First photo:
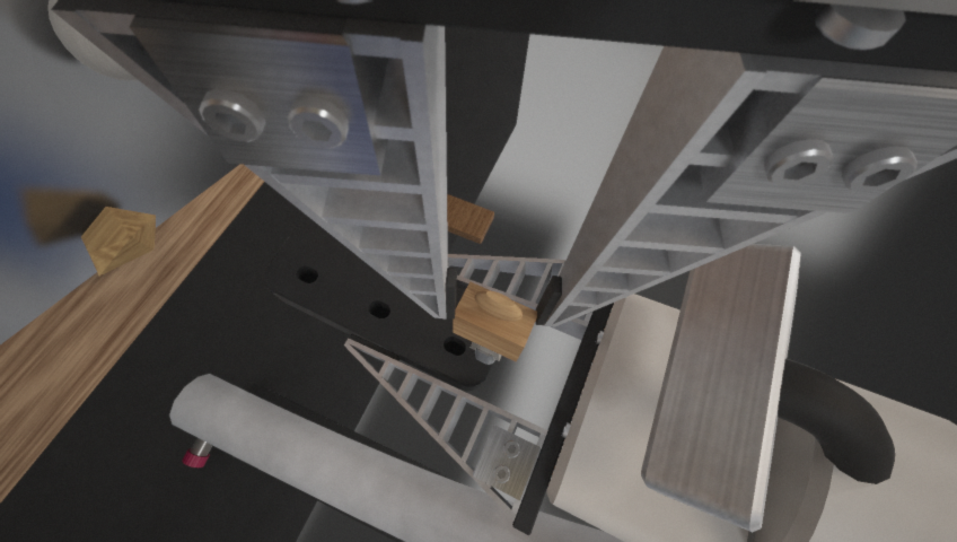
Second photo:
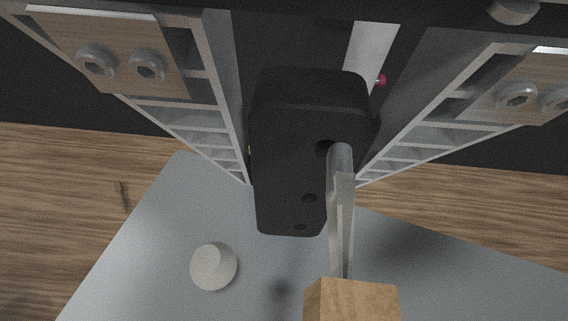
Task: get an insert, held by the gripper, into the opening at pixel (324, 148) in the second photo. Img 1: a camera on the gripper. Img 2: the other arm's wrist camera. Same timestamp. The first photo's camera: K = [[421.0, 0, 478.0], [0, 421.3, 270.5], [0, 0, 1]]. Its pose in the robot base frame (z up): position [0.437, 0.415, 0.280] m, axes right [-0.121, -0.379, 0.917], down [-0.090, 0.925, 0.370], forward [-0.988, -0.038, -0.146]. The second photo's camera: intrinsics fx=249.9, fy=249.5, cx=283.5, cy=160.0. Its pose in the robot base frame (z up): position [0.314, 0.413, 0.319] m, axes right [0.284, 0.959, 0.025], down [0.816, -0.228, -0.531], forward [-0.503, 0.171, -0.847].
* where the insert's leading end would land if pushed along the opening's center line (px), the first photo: [482, 360]
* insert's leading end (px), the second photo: [338, 152]
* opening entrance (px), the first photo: [454, 345]
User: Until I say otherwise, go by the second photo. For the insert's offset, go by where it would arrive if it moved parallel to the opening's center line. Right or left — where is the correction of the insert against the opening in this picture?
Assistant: Left
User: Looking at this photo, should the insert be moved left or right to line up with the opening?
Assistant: It should be moved left.
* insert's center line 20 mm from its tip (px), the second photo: [340, 237]
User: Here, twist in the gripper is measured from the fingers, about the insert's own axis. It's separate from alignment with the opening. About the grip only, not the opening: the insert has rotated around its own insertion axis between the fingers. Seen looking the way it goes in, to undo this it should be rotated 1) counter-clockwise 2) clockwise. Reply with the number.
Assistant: 1
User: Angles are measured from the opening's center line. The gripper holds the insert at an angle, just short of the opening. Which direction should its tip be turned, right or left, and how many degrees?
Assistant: Left, 4 degrees
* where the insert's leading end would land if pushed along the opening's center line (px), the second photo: [335, 120]
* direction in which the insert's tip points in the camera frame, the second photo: [0.11, -0.83, 0.55]
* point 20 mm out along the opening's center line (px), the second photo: [328, 211]
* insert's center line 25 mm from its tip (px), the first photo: [490, 335]
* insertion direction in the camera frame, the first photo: [-0.06, 0.37, 0.93]
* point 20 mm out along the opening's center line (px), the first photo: [455, 333]
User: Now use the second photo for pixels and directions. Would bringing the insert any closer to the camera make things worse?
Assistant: Yes
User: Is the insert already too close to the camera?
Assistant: Yes
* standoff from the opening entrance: 10 mm
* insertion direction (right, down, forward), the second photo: [0.05, -0.82, 0.58]
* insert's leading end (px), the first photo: [485, 355]
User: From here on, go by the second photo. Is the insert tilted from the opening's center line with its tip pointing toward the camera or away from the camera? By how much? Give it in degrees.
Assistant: 1 degree toward
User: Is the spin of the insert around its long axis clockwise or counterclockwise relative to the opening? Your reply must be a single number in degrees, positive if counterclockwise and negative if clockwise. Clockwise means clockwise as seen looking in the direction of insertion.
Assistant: 0
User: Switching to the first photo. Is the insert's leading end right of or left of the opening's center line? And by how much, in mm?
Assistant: 11 mm right
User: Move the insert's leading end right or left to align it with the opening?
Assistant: left
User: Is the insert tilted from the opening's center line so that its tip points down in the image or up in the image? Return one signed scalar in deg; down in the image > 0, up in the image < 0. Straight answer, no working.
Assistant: 4
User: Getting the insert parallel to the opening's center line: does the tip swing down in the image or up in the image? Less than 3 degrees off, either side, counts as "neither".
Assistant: up
